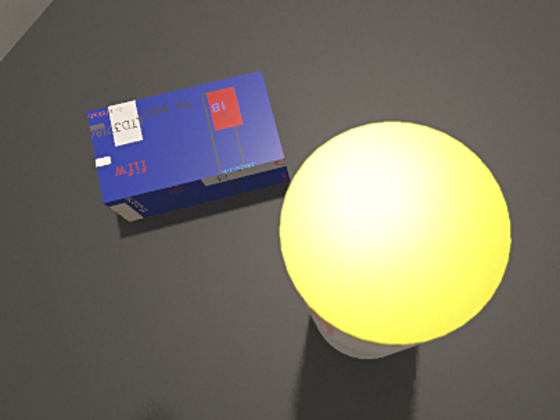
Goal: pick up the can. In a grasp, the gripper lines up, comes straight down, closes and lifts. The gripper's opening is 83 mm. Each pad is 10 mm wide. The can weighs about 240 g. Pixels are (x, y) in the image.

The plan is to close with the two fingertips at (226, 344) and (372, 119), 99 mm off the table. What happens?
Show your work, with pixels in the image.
Way in: clear.
The fingers overlap it by 35 mm from their tips.
They meet a corner or a slope.
That's too steep for friction to hold.
Answer: It slips out as the fingers close.
